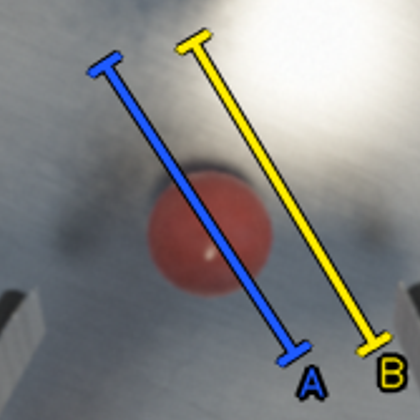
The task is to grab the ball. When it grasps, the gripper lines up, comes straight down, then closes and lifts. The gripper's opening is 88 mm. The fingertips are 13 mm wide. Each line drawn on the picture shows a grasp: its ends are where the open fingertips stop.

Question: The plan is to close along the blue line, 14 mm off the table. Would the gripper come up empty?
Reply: No.
